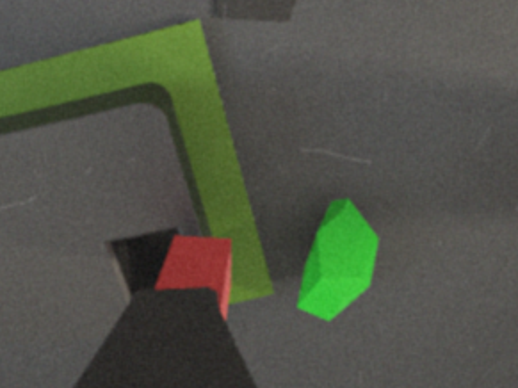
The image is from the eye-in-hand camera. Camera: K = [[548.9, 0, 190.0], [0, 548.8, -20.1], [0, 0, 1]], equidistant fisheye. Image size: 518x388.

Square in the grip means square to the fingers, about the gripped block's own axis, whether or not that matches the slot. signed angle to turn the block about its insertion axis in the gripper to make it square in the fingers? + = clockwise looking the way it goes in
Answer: -4°

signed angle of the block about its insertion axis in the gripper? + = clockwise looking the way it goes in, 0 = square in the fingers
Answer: +4°

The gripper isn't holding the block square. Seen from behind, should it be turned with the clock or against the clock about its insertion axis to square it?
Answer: It should be turned against the clock.

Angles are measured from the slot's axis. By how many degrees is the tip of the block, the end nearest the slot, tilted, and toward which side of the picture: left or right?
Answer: 7° to the right

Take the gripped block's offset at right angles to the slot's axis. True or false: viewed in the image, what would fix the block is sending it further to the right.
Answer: False

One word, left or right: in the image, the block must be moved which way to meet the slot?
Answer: left

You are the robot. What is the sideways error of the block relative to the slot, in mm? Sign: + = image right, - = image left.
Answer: +15.8 mm

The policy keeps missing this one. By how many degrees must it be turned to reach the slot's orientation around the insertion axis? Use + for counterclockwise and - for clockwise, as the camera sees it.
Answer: 15°

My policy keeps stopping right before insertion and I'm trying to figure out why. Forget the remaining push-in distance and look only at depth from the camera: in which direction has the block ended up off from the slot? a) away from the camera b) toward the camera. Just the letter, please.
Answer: b

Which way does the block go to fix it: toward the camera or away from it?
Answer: Away from the camera, 9.2 mm.

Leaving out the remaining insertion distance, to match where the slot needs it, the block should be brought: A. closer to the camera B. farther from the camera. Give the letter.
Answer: B
